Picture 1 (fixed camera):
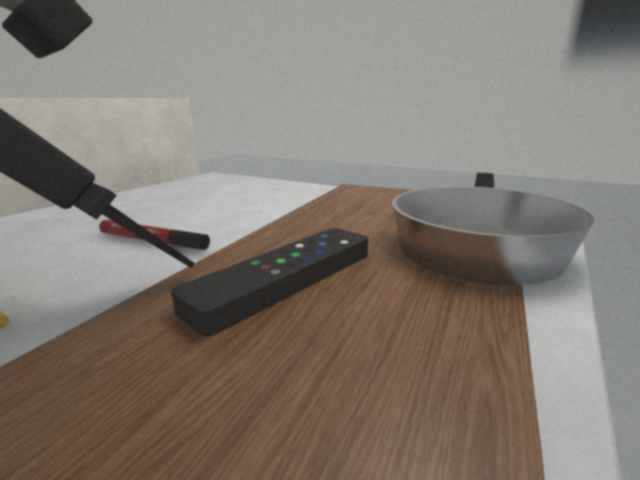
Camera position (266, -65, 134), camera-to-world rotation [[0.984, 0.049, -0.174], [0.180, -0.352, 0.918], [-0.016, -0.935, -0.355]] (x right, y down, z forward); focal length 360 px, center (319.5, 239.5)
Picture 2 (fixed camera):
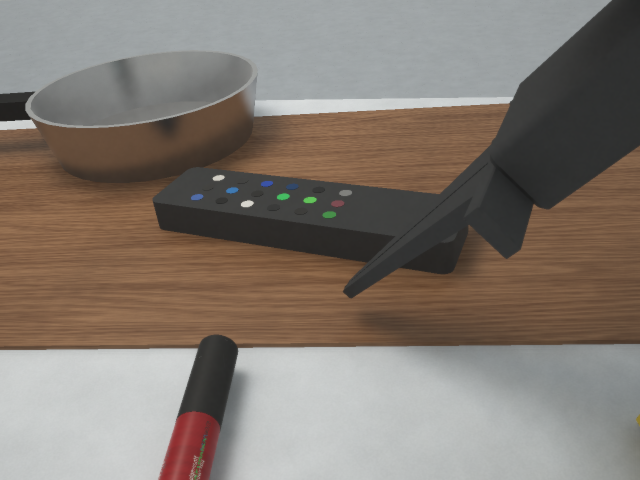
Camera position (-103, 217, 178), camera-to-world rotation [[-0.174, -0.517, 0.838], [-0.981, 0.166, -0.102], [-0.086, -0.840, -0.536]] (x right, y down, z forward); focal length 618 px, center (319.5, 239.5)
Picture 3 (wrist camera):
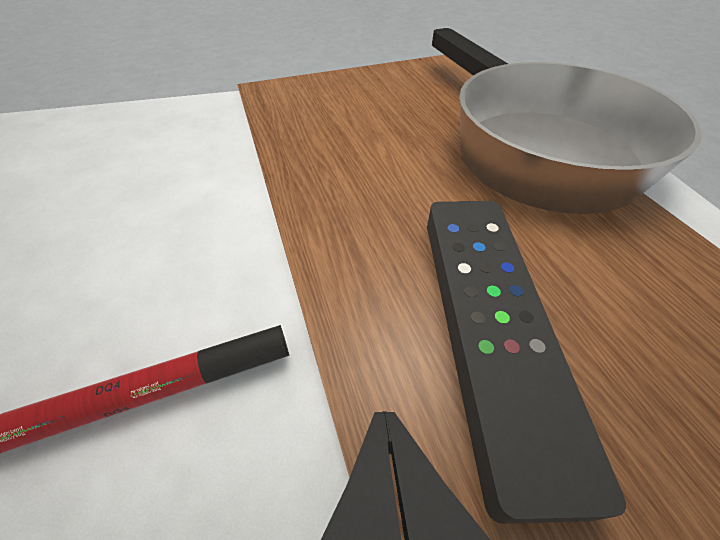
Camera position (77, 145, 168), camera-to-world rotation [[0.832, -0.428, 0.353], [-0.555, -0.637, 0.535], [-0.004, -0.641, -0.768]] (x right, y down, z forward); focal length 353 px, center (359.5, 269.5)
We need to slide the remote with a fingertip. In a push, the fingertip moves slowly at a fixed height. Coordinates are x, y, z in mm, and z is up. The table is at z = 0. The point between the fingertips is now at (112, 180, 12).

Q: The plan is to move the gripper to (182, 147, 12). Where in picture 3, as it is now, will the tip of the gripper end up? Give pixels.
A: (554, 390)

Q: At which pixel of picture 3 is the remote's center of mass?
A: (494, 320)

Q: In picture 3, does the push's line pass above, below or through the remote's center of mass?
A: Below it

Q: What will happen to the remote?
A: It slides, and turns counterclockwise by about 25° (seen from above).

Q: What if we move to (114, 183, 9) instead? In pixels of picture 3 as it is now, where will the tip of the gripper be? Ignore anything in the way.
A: (384, 410)
